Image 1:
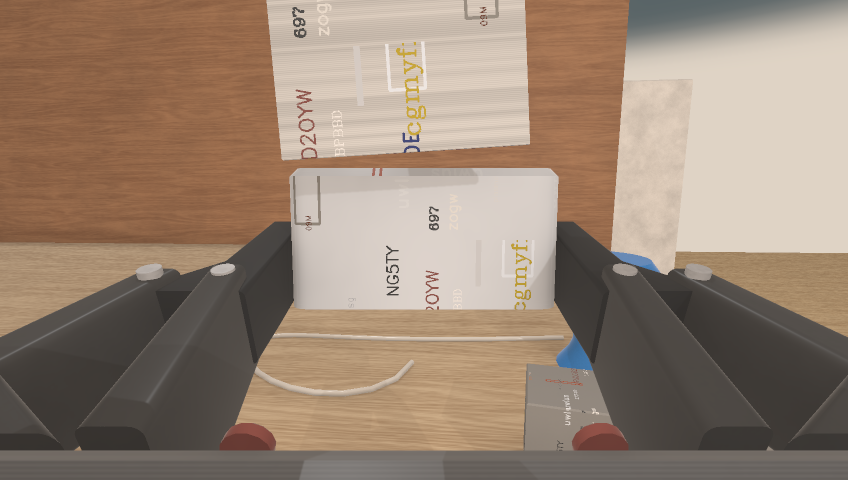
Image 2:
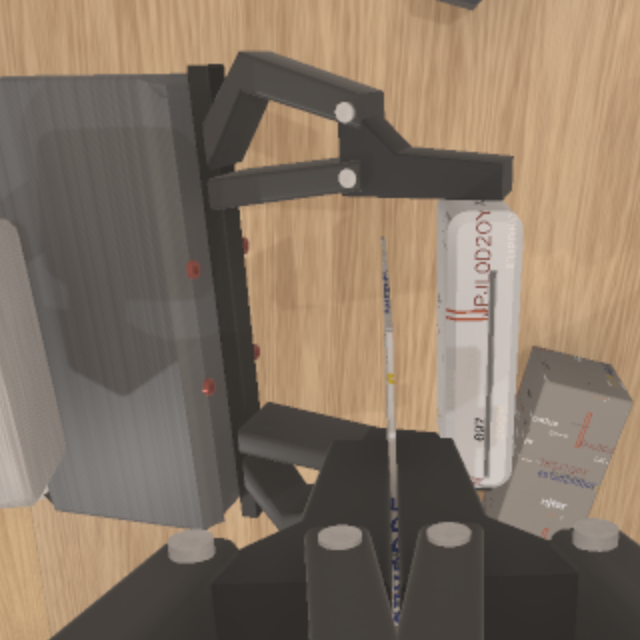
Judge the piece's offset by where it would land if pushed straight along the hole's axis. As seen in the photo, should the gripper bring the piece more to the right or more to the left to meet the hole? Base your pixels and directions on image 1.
It should bring it more to the right.
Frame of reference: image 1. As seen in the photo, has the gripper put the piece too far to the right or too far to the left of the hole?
It has put it too far to the left.
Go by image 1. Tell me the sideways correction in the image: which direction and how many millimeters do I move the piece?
Right, 9 mm
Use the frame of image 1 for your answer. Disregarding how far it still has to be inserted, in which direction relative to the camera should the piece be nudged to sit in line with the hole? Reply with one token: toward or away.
away
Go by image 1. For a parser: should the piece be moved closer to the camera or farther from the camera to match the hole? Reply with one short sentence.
It should be moved farther from the camera.
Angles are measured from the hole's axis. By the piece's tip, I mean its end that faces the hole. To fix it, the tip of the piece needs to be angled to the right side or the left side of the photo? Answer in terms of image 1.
It needs to be angled to the left side.
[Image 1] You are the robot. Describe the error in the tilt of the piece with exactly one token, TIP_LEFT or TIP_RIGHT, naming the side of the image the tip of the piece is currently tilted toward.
TIP_RIGHT
